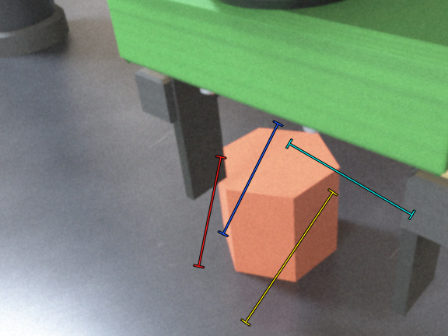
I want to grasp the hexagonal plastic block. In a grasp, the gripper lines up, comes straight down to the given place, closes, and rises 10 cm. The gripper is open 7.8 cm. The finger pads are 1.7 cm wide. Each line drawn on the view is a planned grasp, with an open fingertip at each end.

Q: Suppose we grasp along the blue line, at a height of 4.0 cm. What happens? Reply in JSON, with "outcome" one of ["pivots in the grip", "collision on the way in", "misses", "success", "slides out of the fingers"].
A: {"outcome": "success"}
